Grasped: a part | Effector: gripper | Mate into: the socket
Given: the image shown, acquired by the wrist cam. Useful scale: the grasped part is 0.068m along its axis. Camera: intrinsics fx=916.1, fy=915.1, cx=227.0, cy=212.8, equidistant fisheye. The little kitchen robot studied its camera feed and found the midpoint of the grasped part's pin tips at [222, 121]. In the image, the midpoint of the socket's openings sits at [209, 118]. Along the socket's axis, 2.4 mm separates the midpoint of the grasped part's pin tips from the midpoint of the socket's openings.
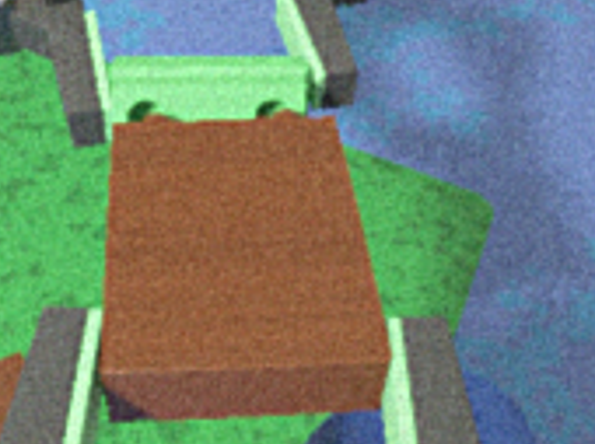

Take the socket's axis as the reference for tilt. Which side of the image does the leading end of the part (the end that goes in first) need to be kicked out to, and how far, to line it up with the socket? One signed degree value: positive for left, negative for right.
-3°

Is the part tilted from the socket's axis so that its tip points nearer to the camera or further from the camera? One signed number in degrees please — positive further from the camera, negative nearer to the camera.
-21
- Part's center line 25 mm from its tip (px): [229, 204]
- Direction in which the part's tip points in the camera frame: [-0.06, -0.68, 0.73]
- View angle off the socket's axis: 16 deg
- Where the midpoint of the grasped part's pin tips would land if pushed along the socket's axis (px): [221, 118]
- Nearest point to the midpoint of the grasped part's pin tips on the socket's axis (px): [209, 121]
